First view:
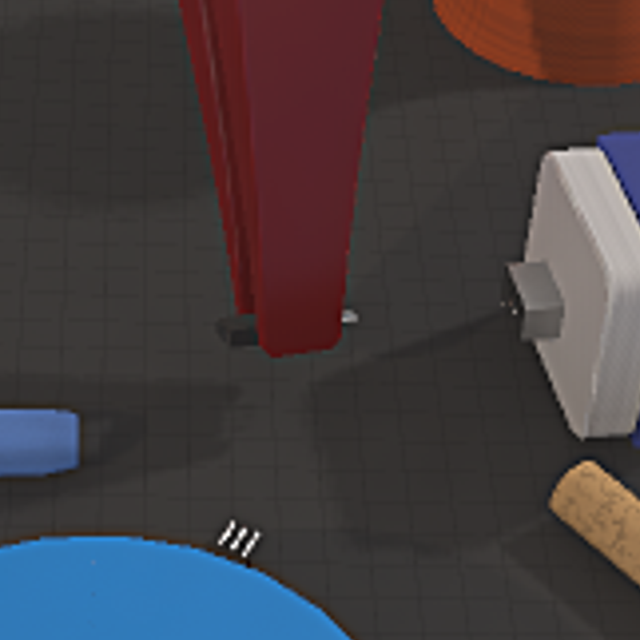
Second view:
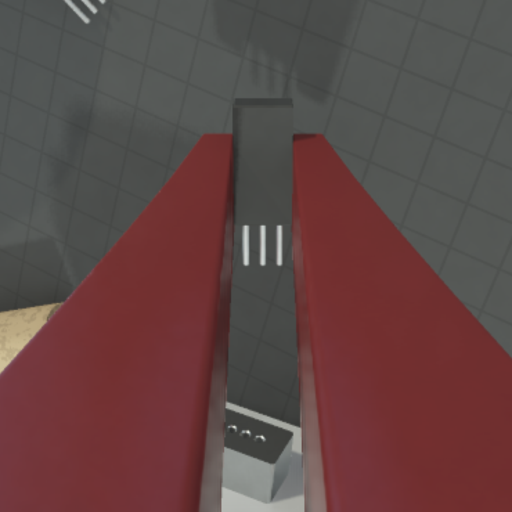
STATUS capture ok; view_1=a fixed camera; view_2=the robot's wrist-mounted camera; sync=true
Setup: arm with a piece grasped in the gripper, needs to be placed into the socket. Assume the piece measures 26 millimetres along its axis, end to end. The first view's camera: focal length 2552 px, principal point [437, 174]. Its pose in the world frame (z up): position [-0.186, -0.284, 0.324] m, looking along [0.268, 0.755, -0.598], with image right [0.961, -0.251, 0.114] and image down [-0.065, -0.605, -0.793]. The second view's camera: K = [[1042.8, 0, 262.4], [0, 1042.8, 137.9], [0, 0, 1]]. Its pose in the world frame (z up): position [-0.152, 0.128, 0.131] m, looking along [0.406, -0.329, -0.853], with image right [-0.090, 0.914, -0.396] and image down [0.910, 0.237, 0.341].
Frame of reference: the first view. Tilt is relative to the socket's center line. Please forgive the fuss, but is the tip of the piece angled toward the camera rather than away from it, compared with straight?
No
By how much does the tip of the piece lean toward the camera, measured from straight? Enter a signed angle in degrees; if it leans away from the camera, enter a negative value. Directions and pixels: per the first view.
-4°
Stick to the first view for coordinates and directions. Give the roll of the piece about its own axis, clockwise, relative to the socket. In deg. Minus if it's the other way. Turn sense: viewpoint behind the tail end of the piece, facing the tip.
-23
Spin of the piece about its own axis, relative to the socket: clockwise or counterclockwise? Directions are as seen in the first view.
counterclockwise
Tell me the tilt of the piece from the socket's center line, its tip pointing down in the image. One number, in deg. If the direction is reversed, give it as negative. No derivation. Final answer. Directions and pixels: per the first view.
-3
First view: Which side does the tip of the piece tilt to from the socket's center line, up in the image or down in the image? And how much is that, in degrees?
up, 3°
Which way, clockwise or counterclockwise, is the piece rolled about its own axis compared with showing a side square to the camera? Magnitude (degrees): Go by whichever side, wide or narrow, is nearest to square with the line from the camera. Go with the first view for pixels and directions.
Hard to tell from this view: somewhere between 44° clockwise and 15° counterclockwise. I'd look again from closer, or from another side.
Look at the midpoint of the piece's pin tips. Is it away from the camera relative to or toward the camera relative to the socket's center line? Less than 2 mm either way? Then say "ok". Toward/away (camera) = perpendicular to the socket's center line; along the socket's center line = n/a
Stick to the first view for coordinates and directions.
ok
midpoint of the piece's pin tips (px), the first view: [352, 315]
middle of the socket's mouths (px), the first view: [512, 302]
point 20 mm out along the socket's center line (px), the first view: [416, 310]
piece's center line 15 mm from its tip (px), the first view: [279, 325]
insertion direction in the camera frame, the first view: [0.96, -0.06, 0.27]
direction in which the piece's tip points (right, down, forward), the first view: [0.93, -0.12, 0.34]
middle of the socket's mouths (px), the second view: [245, 434]
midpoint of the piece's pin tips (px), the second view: [262, 263]
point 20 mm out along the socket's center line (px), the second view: [256, 333]
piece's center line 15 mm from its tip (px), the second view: [262, 173]
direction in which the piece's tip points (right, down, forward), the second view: [0.00, 0.93, 0.38]
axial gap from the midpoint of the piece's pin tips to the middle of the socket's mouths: 33 mm
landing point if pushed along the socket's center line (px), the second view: [244, 434]
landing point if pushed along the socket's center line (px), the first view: [513, 302]
